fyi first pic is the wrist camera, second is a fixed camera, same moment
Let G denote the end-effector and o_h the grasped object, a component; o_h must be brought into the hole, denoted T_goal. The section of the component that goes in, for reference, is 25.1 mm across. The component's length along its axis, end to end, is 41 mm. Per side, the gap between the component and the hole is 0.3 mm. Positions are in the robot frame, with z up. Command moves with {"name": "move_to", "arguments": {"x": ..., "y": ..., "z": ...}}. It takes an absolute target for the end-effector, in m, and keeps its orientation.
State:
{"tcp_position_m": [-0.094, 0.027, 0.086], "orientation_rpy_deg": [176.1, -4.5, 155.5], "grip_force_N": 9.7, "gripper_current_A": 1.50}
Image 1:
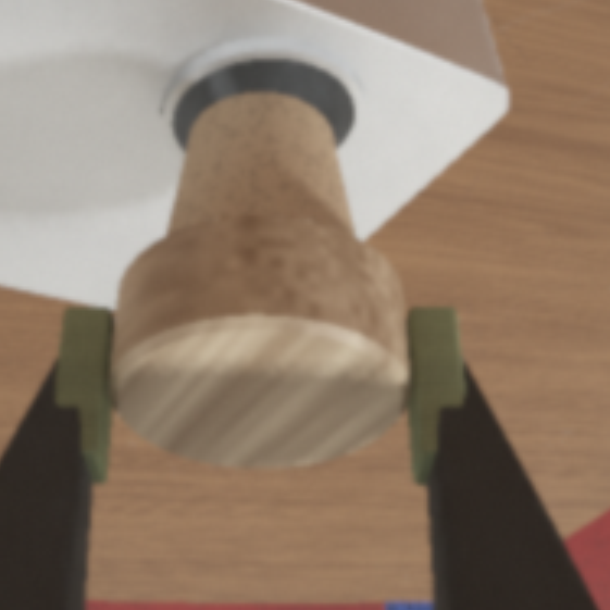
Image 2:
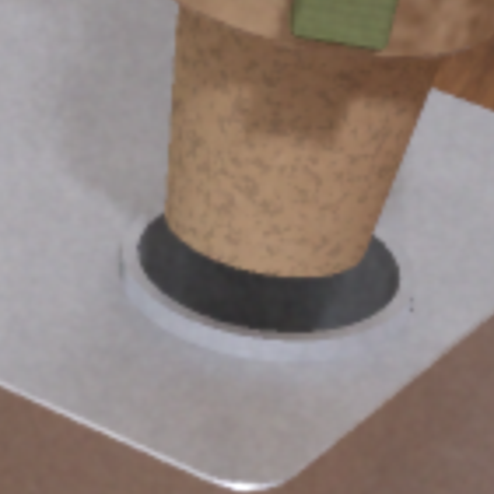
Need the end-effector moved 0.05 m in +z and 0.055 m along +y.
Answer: {"name": "move_to", "arguments": {"x": -0.094, "y": 0.082, "z": 0.136}}
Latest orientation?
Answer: [176.1, -4.5, 155.5]
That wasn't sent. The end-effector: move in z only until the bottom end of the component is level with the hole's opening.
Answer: {"name": "move_to", "arguments": {"x": -0.094, "y": 0.027, "z": 0.083}}
